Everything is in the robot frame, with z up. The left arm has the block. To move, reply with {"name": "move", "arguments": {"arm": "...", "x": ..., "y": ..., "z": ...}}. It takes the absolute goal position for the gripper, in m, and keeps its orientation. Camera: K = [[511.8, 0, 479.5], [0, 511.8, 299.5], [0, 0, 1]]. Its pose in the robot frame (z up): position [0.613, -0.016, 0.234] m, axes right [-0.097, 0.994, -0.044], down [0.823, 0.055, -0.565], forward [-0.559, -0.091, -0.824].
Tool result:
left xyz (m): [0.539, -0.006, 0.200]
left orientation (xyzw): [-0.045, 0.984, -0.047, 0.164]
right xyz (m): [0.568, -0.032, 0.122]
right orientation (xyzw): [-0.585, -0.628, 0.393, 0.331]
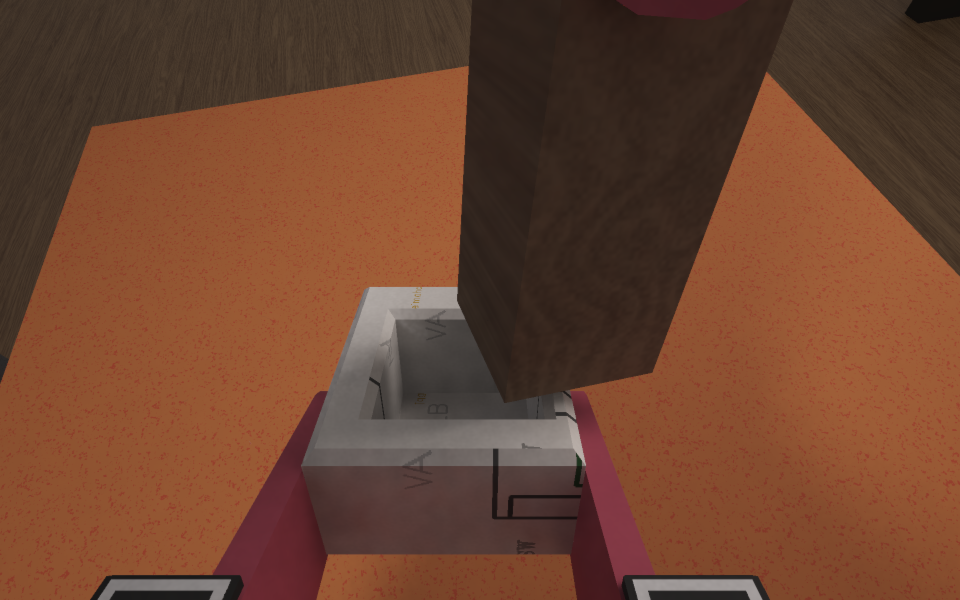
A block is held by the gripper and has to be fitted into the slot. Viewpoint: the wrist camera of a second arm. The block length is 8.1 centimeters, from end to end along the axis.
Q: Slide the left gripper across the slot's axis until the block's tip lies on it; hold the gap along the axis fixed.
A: {"name": "move", "arguments": {"arm": "left", "x": 0.542, "y": -0.024, "z": 0.201}}
